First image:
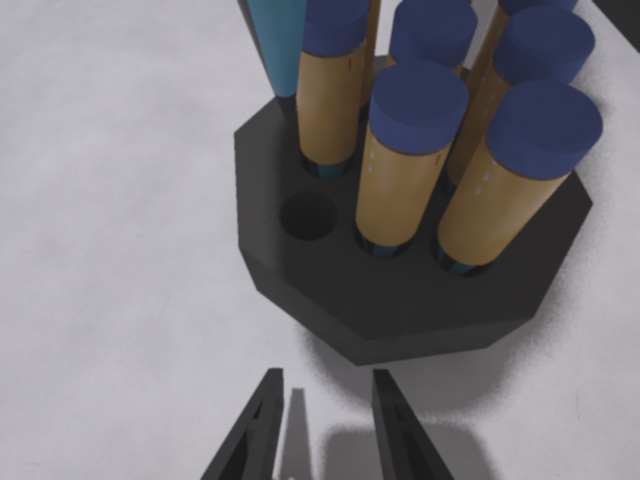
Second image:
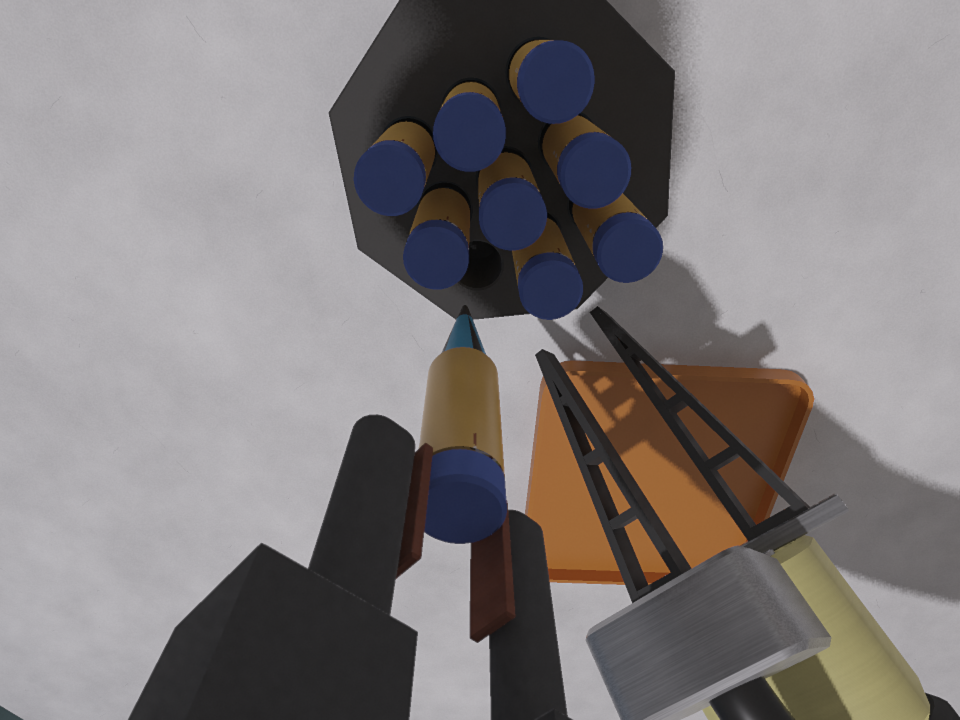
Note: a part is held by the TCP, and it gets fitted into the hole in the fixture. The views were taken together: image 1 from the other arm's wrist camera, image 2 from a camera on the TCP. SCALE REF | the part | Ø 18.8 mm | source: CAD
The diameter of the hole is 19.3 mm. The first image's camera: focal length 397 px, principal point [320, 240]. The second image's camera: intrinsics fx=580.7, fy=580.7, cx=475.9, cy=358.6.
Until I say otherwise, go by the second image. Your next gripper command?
Tilt the part's back end 2.0° nearer to the camera, pivoting on its leading end. Move the part 4.0 mm to the right and 0.7 mm nearer to the camera. Then push it straight in.
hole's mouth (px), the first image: [309, 213]
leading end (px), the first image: [289, 122]
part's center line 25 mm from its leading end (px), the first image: [276, 27]
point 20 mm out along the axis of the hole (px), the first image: [306, 176]
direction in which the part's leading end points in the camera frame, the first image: [0.03, 0.45, 0.89]
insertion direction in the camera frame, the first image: [0.01, 0.47, 0.88]
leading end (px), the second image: [465, 307]
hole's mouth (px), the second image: [477, 265]
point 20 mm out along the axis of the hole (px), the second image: [477, 284]
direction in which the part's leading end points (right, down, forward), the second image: [0.00, -0.51, 0.86]
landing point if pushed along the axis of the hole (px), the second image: [466, 267]
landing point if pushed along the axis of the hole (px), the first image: [299, 207]

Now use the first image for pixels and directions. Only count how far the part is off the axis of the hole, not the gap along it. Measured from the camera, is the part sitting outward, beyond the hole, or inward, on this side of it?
Outward

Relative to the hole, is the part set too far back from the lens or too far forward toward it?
Too far back from the lens, 2.6 mm.
